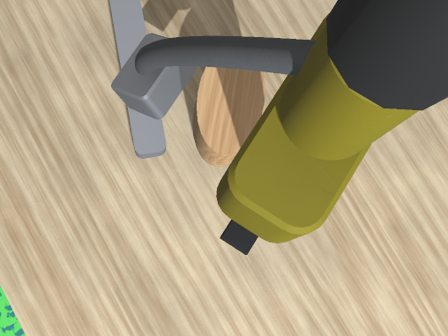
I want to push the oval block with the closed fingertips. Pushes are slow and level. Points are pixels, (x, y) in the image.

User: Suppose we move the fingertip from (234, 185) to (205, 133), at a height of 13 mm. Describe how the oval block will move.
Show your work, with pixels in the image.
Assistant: In the image, it goes mostly up.
The center of mass is at (227, 106).
The push's line passes left of the center of mass.
Pushing up, left of the center of mass, turns it clockwise.
Answer: It slides, and turns clockwise by about 20° (seen from above).
